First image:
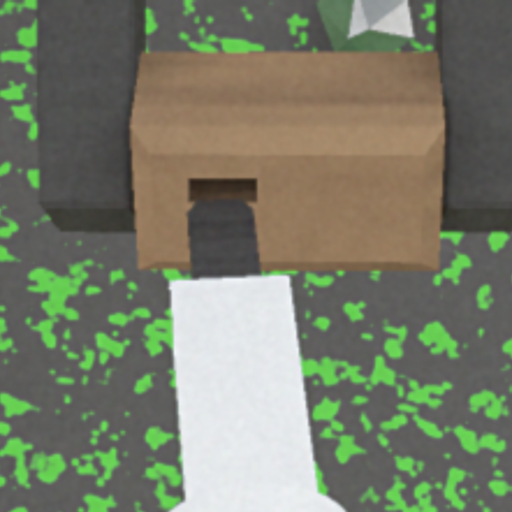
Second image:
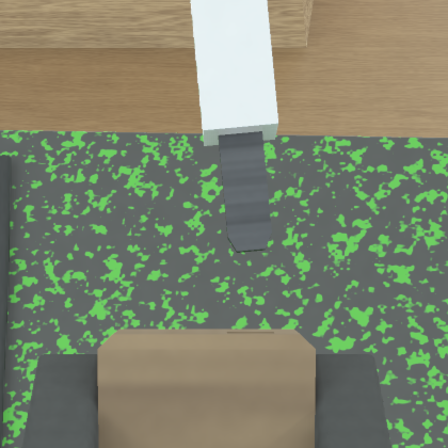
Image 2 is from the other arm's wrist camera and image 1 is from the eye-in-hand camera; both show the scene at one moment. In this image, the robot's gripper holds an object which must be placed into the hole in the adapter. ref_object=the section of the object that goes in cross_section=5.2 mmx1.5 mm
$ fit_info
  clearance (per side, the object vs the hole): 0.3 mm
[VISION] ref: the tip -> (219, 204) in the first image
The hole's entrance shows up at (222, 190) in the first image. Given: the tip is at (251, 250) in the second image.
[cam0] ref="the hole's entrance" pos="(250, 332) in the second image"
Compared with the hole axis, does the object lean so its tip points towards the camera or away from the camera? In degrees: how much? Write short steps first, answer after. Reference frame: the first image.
If it were straight, the object would be seen about 26° from end-on
It's seen about 35° from end-on
Its tail end leans 35 - 26 = 9° away from the camera, so its tip points towards the camera
So: 9° towards
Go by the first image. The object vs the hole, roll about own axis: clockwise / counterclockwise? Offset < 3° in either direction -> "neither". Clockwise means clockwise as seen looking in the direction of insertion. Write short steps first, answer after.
Across its tip, its midline runs from (197, 205) to (240, 203)
Matched to the hole, that would run from (197, 205) to (240, 203)
So it's rolled about 0°
So: neither
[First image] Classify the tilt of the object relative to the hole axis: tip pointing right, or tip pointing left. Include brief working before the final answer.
Tip at (219, 204)
30 mm back along its center line: (245, 461)
If it were straight, that would be at (203, 407)
The difference has a component of 46.3 px right
At about 14.51 px/mm, that's 46.3 / 14.51 = 3.2 mm
Its tail end leans asin(3.2 / 30) = 6° that way, so its tip points left
So: left
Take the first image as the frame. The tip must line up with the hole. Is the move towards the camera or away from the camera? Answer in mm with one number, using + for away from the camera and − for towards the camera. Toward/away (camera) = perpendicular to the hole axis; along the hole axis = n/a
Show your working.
The first image: tip at (219, 204), hole at (222, 190)
The second image: tip at (251, 250), hole at (250, 332)
Let g be the gap along the axis, d the offset away from the first image's camera, and s the offset to the right in the first image
s ≈ -0.2 mm
In the first image it looks 1.1 mm out along the axis: 0.44 g + 0.9 d = 1.1
In the second image it looks 9.6 mm out along the axis: 1.0 g + 0.07 d = 9.6
Solving: g = 9.9 mm, d = -3.6 mm
So: 3.6
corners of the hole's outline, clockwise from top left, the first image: (187, 178), (257, 178), (257, 202), (188, 202)
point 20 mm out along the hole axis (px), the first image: (213, 309)
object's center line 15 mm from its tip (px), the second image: (239, 125)
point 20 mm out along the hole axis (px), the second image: (251, 166)
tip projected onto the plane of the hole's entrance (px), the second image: (250, 334)
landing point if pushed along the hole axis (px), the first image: (223, 149)
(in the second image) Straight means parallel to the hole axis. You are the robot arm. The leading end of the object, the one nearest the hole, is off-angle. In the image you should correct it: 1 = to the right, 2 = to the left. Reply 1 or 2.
2
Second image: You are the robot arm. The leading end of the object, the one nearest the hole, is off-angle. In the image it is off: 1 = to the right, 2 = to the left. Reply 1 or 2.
1
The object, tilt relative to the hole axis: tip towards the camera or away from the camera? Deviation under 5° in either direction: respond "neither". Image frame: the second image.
towards
